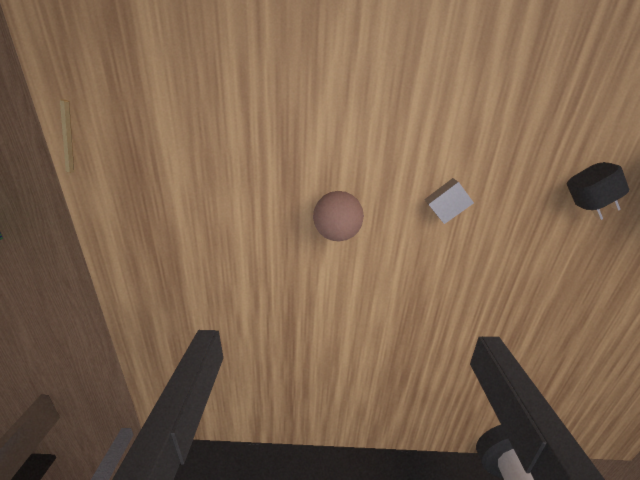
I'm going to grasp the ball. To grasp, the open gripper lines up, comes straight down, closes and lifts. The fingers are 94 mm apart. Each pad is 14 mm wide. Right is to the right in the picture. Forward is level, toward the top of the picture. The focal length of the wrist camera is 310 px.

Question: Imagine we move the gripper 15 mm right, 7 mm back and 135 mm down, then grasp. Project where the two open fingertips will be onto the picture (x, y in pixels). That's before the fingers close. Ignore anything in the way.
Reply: [294, 220] and [416, 222]

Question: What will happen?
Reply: It's held firmly, and lifts cleanly.

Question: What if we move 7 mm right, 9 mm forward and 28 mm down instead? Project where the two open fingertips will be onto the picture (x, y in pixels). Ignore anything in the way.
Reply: [252, 282] and [466, 287]

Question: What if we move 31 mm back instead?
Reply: [231, 399] and [457, 404]
